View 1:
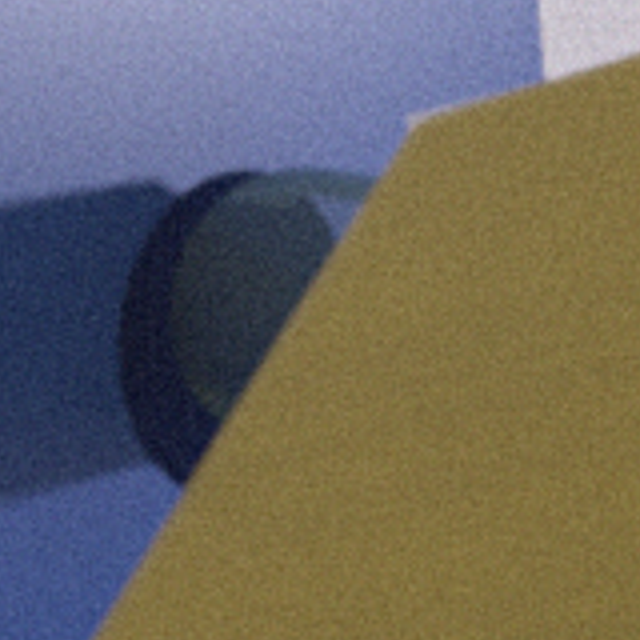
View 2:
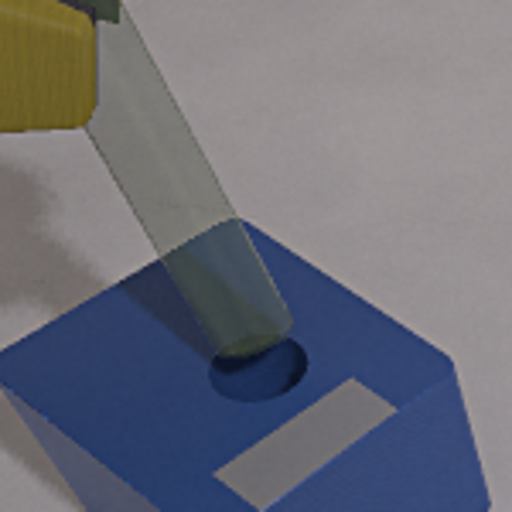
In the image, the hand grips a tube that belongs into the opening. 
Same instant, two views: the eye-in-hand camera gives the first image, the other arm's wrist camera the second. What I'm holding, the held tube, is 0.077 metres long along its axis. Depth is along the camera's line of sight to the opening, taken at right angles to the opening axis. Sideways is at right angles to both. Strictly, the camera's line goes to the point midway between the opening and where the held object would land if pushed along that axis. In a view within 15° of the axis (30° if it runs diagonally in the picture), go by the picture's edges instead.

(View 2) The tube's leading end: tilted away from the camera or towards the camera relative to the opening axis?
towards
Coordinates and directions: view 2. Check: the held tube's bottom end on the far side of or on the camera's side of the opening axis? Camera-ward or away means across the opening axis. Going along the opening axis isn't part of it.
far side
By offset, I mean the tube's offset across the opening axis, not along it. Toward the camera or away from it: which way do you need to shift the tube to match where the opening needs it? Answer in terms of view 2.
Toward
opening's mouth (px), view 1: (239, 334)
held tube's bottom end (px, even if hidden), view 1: (298, 306)
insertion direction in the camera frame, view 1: [-0.83, -0.07, 0.55]
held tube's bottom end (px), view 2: (257, 341)
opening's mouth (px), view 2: (258, 367)
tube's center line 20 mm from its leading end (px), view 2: (199, 236)
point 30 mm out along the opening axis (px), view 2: (199, 235)
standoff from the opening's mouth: 4.9 mm
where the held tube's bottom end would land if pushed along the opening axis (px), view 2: (266, 360)
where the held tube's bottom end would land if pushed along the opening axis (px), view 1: (231, 299)
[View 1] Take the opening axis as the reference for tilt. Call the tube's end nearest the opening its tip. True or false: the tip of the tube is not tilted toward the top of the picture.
False
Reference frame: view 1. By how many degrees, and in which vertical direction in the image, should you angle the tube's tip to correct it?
3° down
